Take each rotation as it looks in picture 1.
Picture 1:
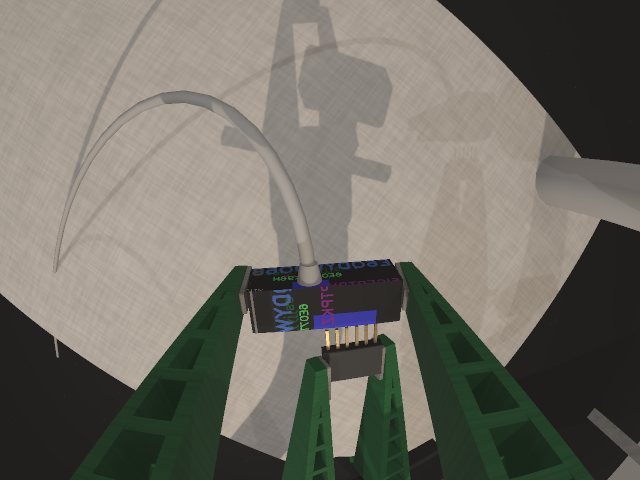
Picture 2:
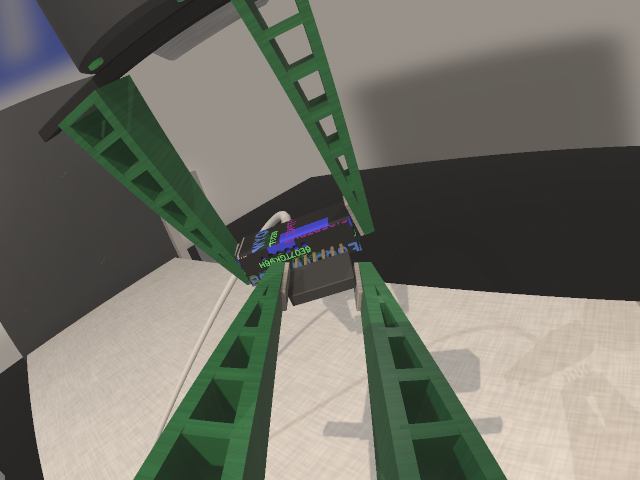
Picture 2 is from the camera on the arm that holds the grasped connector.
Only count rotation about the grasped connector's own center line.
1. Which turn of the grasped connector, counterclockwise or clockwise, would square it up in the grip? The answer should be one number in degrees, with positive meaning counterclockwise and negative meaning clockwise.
19
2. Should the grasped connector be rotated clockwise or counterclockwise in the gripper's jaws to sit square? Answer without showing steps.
counterclockwise
